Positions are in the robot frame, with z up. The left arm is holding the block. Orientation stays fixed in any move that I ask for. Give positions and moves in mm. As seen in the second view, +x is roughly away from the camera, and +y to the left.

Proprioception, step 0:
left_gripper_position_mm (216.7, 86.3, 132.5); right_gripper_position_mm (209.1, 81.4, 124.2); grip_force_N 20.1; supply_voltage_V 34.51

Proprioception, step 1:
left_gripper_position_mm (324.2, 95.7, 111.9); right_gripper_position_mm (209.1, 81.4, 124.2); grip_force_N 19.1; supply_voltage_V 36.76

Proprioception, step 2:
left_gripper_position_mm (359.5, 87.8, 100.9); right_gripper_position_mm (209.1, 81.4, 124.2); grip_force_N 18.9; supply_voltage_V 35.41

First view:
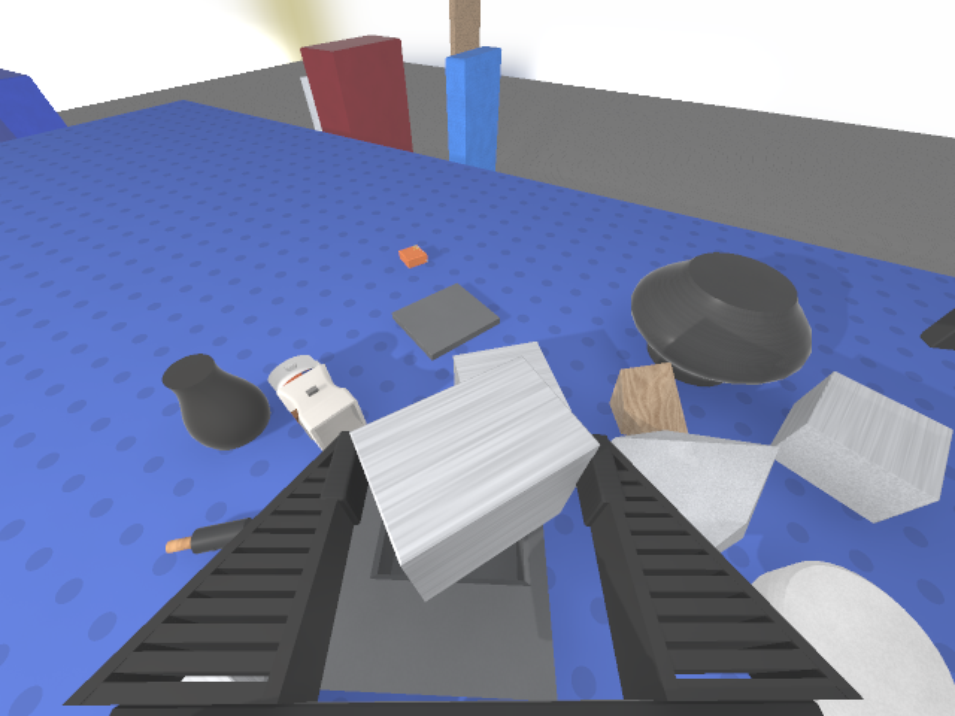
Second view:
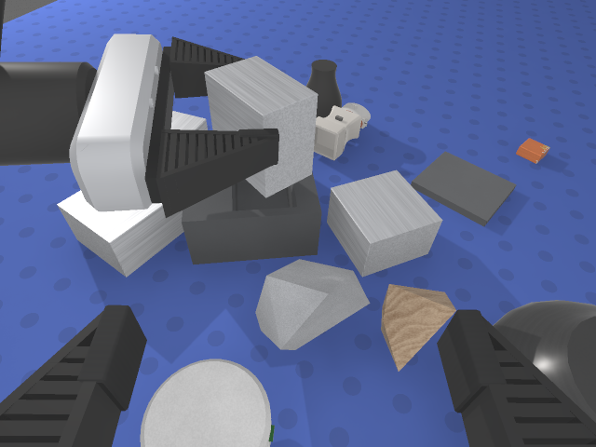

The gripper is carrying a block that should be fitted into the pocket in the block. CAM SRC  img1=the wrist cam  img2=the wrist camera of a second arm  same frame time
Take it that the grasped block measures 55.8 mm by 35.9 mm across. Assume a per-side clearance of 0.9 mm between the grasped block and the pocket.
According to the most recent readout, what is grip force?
18.9 N

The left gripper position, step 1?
(324.2, 95.7, 111.9)
